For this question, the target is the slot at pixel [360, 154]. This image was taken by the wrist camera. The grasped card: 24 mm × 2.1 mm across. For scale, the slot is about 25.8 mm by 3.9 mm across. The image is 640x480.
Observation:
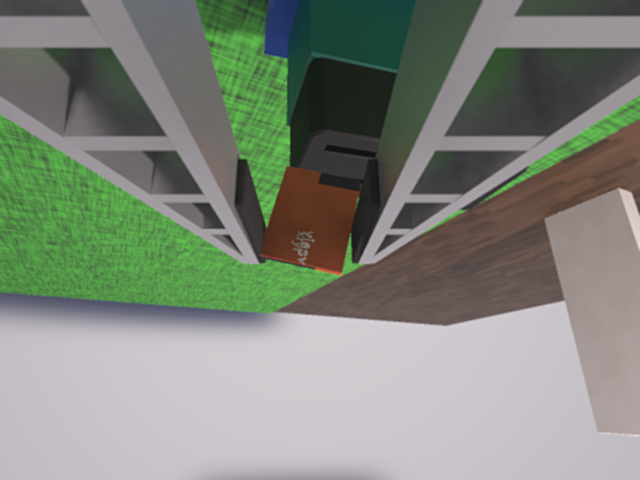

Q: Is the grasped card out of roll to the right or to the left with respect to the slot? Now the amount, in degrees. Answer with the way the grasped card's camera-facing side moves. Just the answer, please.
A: Left, 15°
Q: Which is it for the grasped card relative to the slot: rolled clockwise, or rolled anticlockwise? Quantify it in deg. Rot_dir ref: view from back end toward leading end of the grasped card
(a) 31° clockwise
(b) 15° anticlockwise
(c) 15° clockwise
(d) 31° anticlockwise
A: b
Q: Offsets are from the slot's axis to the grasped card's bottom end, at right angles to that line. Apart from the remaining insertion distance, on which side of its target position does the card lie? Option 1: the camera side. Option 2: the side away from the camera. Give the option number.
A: 1
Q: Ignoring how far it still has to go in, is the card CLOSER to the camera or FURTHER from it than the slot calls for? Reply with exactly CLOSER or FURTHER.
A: CLOSER
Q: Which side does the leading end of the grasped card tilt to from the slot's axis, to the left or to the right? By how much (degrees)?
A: Right, 13°
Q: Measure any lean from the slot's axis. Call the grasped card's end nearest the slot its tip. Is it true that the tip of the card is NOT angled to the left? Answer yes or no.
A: yes
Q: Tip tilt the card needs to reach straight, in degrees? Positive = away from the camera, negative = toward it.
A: -7°
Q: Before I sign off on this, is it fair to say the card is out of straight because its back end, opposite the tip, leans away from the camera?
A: No
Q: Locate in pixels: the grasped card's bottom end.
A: [323, 174]
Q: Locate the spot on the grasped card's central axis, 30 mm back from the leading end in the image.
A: [301, 259]
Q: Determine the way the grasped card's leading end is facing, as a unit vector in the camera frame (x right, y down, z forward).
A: [0.22, -0.87, 0.44]
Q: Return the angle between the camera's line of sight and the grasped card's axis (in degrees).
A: 54°
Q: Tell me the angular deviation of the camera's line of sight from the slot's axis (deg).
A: 56°
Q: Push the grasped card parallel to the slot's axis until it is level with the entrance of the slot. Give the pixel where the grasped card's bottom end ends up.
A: [322, 135]
